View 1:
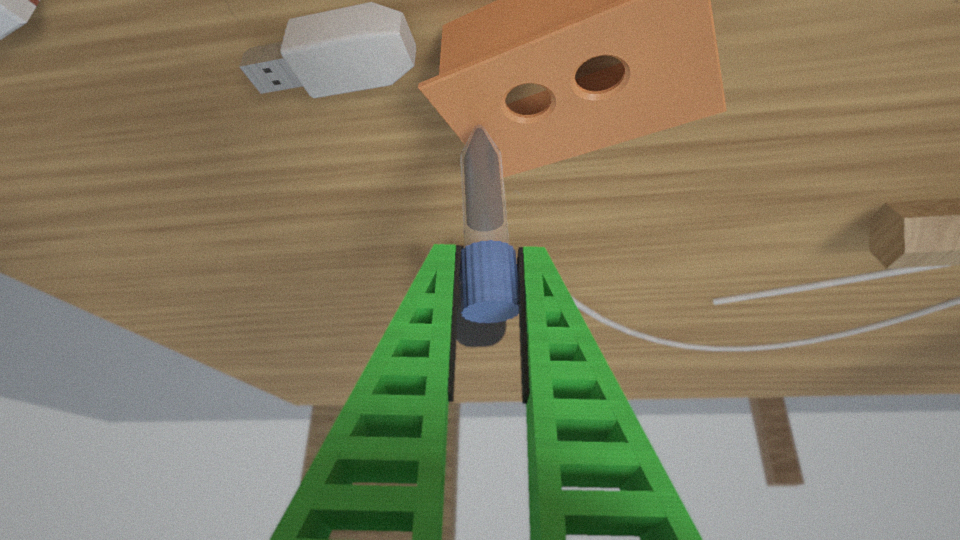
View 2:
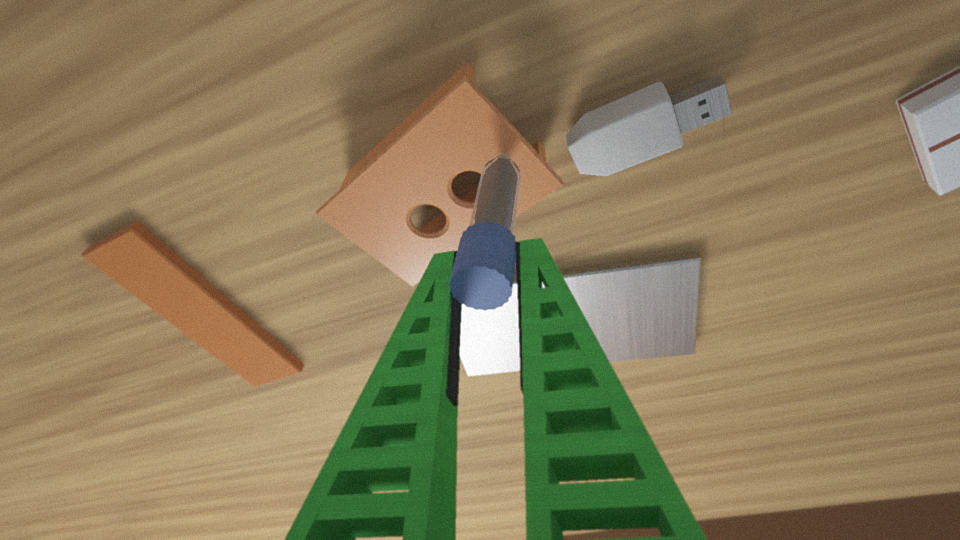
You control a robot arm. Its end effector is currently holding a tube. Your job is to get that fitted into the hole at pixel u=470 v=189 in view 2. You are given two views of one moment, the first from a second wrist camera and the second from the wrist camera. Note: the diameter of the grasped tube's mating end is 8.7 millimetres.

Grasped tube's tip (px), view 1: [478, 128]
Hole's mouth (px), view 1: [528, 104]
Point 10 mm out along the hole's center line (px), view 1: [529, 141]
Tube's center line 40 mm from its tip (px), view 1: [490, 294]
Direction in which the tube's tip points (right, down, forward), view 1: [-0.05, -0.89, 0.45]
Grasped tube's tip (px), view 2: [504, 156]
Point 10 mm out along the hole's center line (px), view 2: [467, 213]
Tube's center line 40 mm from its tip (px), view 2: [483, 274]
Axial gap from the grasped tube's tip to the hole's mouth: 0 mm
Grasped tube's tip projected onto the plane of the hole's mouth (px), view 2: [504, 156]
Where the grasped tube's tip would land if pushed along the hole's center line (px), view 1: [478, 127]
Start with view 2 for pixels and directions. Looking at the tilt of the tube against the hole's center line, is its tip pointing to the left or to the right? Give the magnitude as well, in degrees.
Right, 4 degrees
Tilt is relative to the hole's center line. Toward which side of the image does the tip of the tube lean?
Right
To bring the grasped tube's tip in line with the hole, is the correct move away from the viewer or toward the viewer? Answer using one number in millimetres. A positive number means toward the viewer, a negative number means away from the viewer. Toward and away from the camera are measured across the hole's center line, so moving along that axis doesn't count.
-10
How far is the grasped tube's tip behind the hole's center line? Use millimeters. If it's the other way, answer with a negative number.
-10
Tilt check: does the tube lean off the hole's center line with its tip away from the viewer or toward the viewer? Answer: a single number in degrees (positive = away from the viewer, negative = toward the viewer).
-1
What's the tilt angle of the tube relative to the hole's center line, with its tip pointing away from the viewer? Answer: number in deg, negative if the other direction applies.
-1
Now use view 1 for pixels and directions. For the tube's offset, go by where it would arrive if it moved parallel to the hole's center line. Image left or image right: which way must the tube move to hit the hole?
Image right
